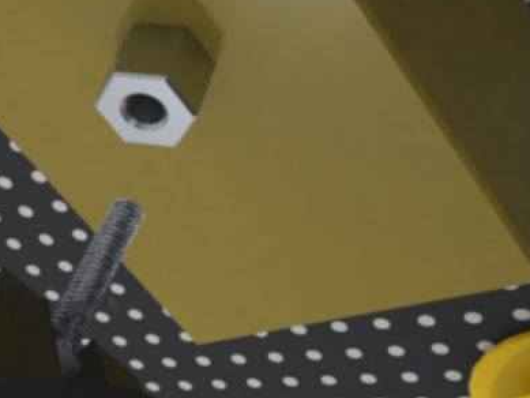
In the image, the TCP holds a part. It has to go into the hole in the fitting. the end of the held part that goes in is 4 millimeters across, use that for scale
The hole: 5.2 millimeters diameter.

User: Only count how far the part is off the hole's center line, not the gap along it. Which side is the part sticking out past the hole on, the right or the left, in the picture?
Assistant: right

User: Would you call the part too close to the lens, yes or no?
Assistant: Yes

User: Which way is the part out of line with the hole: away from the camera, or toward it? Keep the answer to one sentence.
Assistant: It is out of line toward the camera.

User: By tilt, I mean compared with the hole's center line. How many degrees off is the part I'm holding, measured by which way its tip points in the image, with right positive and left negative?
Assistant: 5.2°

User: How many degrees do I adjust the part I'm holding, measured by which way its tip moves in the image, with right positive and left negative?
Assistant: -5.2°

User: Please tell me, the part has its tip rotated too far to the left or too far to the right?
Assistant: Too far to the right.

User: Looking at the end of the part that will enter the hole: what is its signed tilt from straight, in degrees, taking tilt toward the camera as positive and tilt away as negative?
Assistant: 3.8°

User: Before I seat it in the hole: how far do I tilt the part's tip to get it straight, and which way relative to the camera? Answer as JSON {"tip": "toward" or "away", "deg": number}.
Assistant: {"tip": "away", "deg": 3.8}
